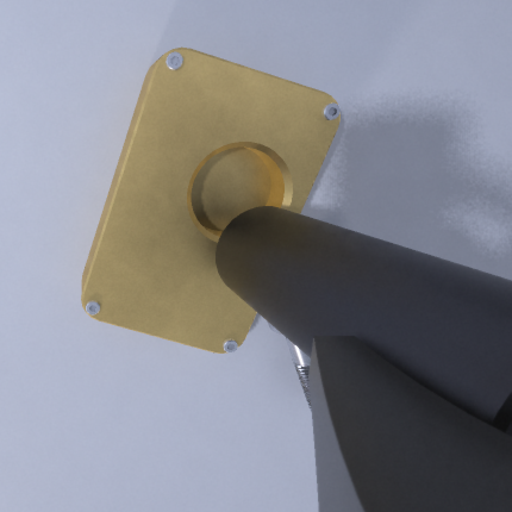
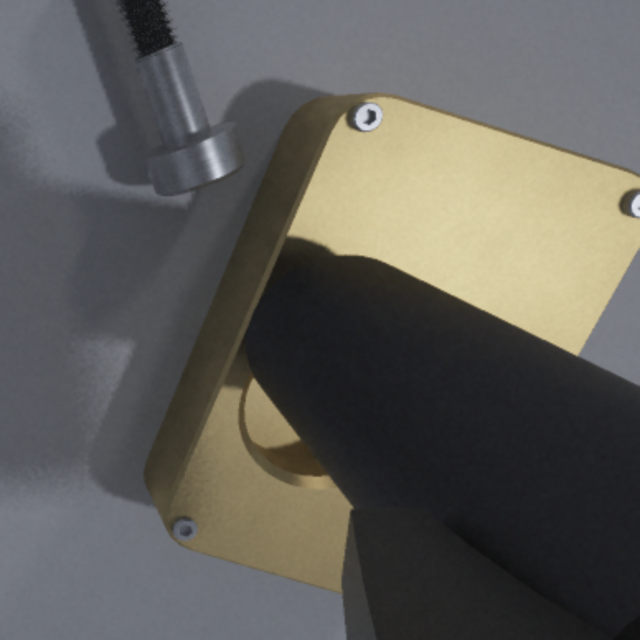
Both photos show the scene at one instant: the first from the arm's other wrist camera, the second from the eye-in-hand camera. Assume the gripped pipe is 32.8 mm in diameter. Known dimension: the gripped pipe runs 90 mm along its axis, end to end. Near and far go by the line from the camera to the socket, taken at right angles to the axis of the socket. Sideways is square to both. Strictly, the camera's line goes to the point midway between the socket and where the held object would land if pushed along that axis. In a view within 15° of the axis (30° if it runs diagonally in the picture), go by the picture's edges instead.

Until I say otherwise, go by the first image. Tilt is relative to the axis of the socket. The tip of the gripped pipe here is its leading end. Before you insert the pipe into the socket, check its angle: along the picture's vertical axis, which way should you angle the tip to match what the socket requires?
Up
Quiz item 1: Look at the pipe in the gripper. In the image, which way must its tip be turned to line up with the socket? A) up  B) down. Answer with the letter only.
A
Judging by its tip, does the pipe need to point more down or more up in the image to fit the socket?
up
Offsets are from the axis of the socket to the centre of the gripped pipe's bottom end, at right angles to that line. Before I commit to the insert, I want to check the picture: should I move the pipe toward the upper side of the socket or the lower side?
Move it toward the upper side in the picture.
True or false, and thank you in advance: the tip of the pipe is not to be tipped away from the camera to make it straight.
False
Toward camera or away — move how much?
14.4 mm toward the camera.
